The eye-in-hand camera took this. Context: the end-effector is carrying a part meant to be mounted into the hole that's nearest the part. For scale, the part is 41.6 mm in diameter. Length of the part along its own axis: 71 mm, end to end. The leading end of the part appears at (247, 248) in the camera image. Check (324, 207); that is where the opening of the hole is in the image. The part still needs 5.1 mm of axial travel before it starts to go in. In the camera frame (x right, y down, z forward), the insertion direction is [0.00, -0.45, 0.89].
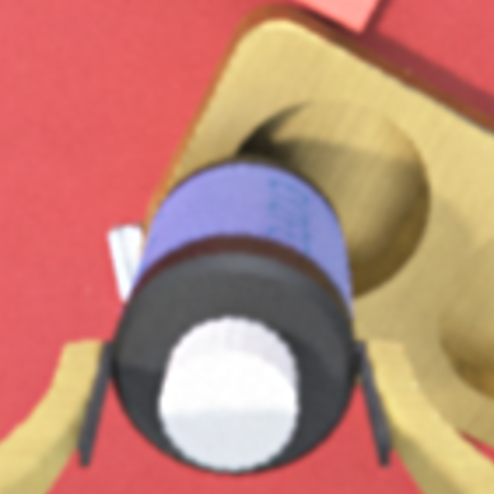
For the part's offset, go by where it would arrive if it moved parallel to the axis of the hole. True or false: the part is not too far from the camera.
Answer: False
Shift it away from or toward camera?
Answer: Toward
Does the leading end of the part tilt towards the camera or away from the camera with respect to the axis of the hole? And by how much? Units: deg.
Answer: 0°
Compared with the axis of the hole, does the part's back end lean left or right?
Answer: left
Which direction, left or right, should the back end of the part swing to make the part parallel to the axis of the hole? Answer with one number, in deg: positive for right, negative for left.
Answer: 3
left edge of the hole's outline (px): (219, 222)
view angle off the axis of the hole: 18°
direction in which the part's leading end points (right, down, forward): [0.05, -0.46, 0.88]
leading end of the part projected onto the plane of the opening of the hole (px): (246, 240)
